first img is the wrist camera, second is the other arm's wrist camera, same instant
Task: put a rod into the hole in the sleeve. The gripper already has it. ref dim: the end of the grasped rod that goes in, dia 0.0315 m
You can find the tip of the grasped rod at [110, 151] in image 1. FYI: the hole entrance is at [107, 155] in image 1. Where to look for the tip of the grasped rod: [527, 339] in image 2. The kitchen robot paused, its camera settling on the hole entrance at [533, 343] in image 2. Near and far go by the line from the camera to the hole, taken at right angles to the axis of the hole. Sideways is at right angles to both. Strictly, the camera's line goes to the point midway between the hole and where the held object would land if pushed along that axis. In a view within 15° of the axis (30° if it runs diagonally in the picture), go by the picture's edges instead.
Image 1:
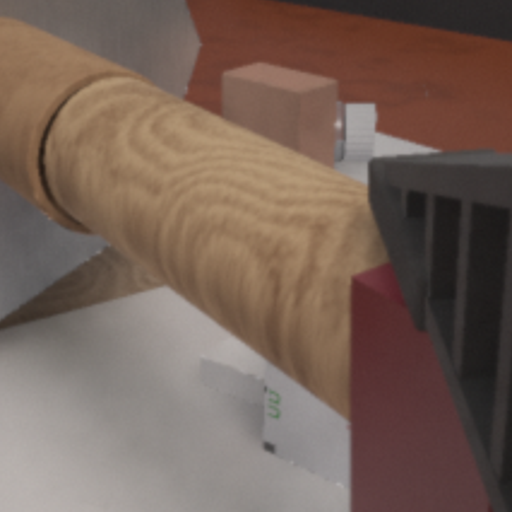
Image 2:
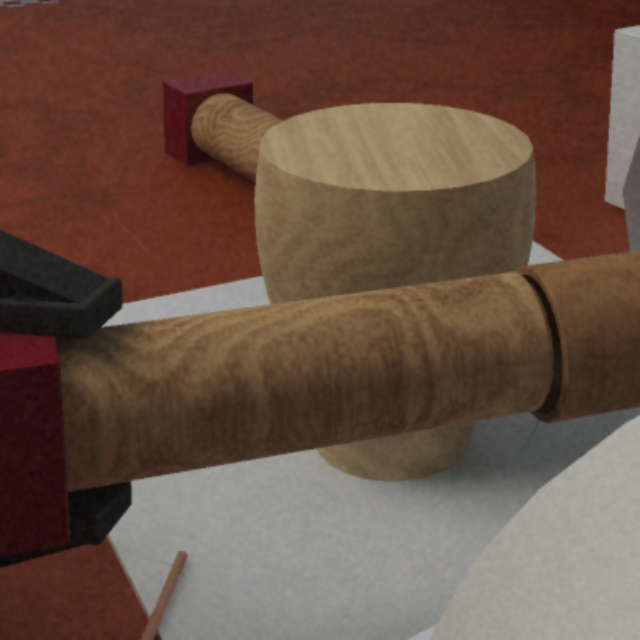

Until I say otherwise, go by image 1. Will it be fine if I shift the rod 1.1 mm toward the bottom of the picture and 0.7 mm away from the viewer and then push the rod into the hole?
Yes. It's already straight, so go ahead.
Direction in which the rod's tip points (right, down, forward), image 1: [-0.50, -0.41, 0.76]
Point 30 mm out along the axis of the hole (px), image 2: [410, 362]
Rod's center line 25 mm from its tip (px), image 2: [425, 355]
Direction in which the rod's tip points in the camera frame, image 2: [0.94, -0.06, 0.34]
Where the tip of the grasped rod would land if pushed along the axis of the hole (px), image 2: [533, 339]
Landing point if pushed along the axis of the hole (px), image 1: [107, 149]
